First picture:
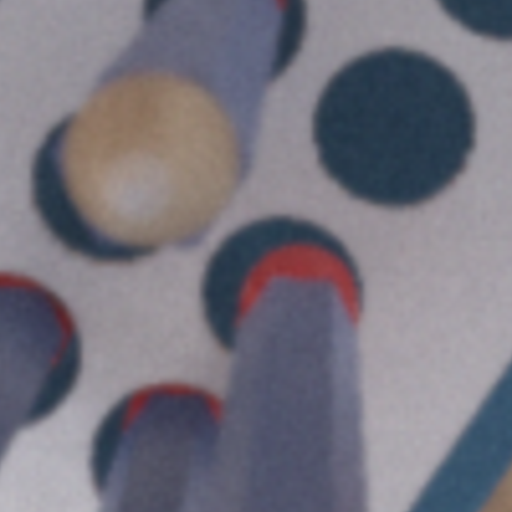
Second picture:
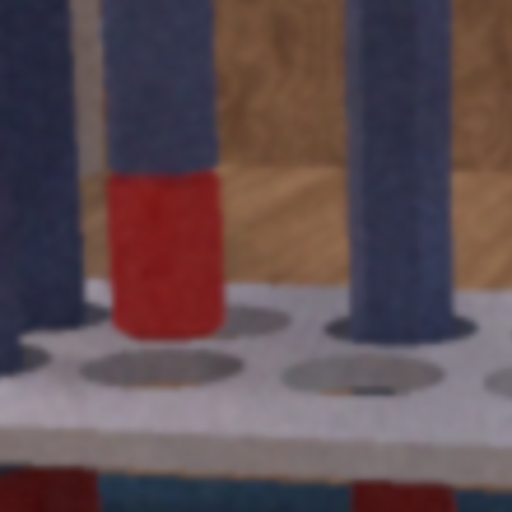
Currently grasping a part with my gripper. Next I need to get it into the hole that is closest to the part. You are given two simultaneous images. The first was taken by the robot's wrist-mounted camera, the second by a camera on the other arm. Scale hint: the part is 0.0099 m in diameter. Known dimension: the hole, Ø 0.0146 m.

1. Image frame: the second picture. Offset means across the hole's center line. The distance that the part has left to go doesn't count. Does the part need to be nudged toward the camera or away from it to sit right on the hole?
Away from it
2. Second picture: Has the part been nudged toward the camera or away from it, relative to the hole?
Toward it
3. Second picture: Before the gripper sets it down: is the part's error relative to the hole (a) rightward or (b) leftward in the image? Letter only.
a
